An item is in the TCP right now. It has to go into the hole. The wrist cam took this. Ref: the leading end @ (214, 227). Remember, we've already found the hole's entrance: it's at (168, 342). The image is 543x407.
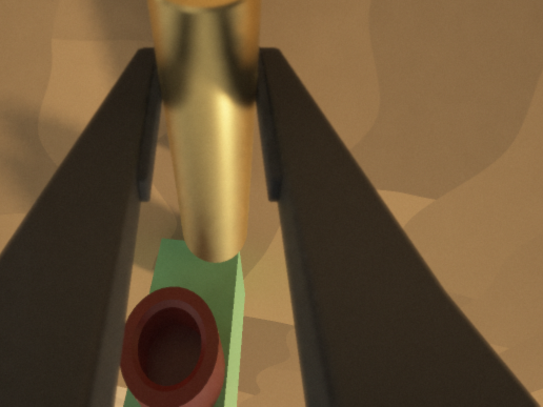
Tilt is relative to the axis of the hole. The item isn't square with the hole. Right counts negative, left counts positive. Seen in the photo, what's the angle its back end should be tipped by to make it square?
3°
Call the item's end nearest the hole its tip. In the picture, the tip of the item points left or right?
left
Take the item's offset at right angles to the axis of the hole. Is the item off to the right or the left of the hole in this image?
The right
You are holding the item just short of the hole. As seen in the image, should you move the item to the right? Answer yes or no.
No
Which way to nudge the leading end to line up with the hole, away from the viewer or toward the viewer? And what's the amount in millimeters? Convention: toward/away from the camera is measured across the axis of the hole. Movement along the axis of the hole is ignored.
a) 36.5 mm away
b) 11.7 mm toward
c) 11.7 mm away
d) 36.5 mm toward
b
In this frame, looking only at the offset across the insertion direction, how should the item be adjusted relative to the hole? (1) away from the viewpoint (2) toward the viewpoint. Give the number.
2
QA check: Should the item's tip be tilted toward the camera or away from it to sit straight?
The tip should be tilted 4° toward the camera.
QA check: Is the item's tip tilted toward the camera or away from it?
The tip is tilted 4° away from the camera.
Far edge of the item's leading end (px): (204, 197)
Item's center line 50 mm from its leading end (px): (209, 109)
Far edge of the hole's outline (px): (160, 307)
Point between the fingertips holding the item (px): (208, 55)
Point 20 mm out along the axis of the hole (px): (155, 313)
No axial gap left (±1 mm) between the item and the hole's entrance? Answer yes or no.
No
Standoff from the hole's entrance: 23.5 mm
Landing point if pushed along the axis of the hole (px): (222, 267)
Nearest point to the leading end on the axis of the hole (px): (152, 307)
